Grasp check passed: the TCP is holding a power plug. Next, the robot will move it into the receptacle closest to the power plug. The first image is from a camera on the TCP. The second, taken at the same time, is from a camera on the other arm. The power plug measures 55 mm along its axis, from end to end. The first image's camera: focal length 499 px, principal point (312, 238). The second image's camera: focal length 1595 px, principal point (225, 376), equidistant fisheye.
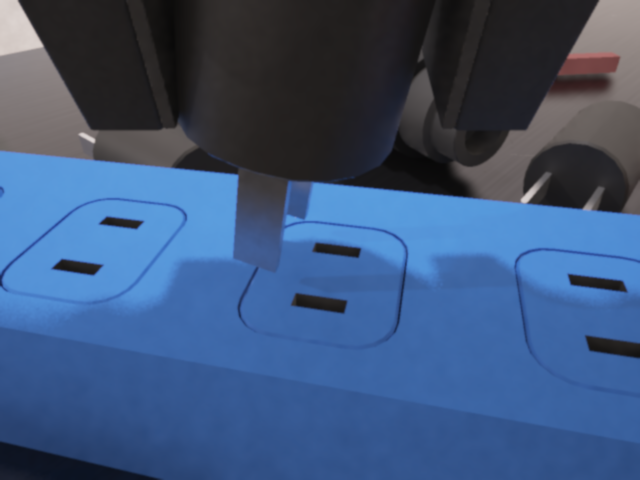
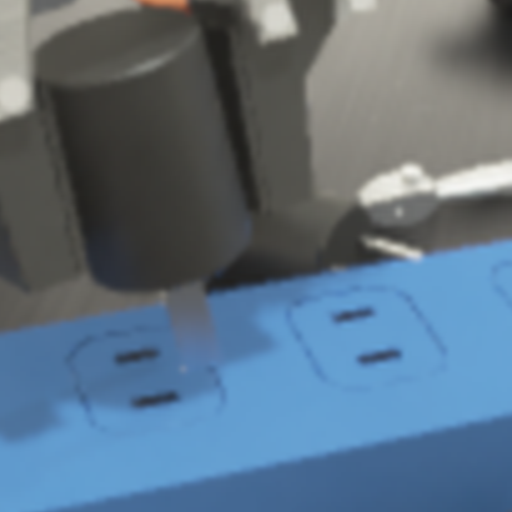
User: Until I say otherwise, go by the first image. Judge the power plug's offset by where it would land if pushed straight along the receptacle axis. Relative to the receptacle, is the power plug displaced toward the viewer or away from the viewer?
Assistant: Away from the viewer

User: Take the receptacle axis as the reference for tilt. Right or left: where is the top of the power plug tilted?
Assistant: right

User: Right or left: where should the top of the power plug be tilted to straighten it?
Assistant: left

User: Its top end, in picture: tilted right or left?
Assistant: right

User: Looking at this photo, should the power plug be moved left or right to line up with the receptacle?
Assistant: It should be moved right.

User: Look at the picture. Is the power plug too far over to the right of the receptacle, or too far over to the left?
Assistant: left

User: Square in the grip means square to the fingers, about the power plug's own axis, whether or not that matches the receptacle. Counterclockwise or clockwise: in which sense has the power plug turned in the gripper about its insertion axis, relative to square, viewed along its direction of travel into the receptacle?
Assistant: Clockwise

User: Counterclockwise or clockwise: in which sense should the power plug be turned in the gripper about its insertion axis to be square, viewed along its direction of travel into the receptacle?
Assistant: Counterclockwise

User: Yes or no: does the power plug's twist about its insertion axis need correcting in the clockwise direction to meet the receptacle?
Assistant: No

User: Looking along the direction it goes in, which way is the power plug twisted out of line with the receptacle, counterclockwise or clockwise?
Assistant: It's twisted 4° clockwise out of line.

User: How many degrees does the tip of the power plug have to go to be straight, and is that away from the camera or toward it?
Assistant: 7°, toward the camera
